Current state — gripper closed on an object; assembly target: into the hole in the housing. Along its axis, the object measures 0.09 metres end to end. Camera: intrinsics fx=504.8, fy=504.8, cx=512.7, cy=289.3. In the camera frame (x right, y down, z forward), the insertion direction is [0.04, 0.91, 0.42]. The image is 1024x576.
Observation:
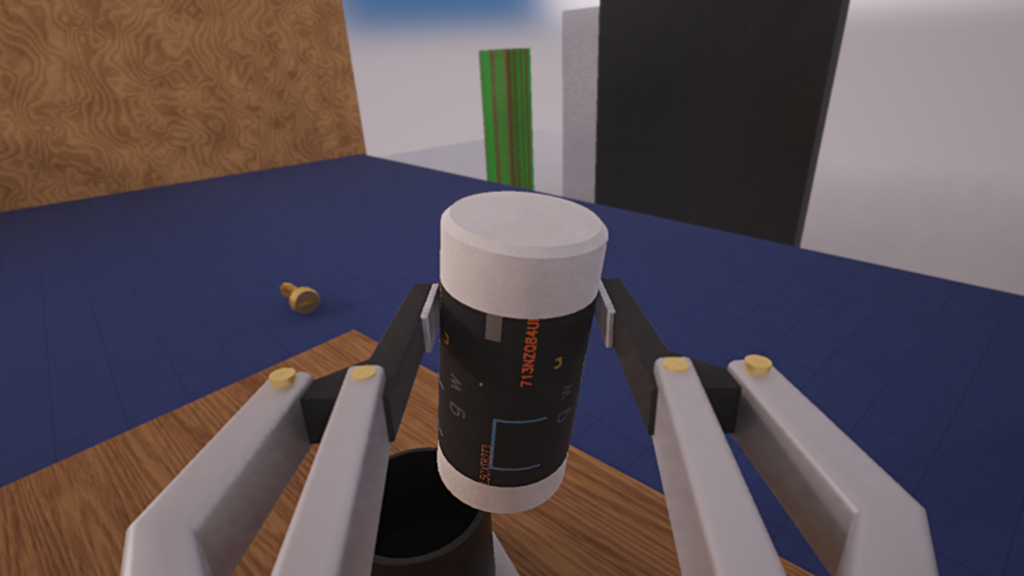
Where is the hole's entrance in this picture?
(415, 497)
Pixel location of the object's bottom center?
(501, 462)
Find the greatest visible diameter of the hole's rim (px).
141 px
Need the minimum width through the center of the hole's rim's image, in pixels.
102 px
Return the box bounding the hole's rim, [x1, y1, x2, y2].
[345, 450, 482, 557]
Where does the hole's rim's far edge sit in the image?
(414, 451)
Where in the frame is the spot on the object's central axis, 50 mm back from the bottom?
(513, 342)
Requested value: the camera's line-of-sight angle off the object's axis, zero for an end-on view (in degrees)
43 degrees
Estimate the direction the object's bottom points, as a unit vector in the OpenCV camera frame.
[-0.08, 0.88, 0.48]
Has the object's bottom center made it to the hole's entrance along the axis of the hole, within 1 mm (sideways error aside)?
No
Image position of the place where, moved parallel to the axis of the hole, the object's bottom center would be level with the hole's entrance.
(503, 500)
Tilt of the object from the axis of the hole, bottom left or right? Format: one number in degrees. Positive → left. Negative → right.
+6
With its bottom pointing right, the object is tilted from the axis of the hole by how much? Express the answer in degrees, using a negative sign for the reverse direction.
-6
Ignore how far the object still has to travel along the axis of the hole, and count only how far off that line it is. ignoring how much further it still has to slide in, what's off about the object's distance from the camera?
it's too close
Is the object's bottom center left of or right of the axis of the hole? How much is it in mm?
Right, 31.1 mm
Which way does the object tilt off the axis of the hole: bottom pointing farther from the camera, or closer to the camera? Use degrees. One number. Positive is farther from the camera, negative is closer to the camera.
+5
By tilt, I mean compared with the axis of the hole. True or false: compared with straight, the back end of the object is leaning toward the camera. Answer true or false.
true
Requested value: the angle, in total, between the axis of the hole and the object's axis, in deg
8 degrees
